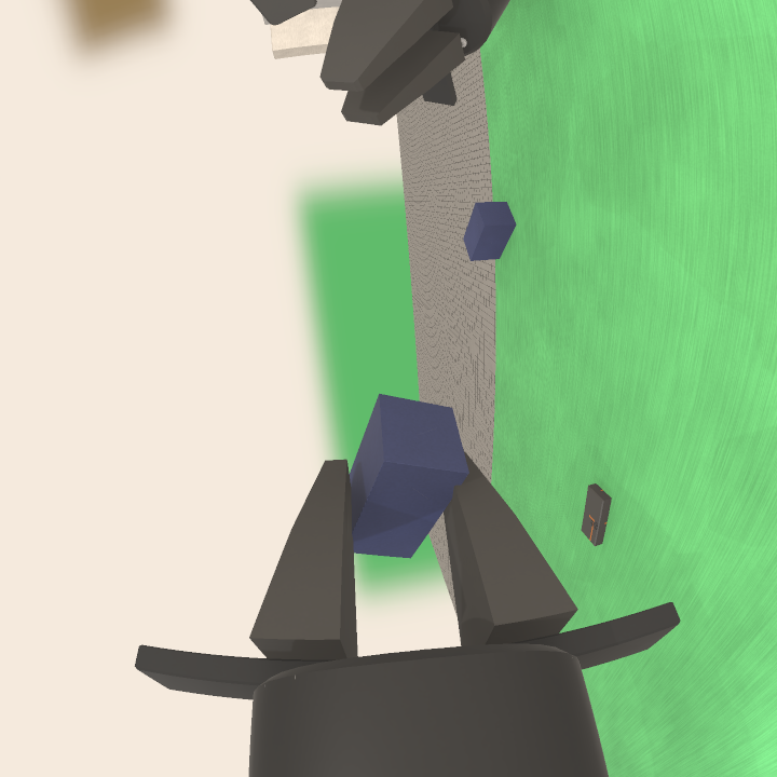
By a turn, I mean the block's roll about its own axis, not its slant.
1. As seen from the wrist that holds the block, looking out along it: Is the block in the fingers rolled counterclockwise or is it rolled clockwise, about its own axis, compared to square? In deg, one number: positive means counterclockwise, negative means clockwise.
-18.3
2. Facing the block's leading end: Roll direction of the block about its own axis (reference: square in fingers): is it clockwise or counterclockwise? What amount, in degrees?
Counterclockwise, 18.3 degrees
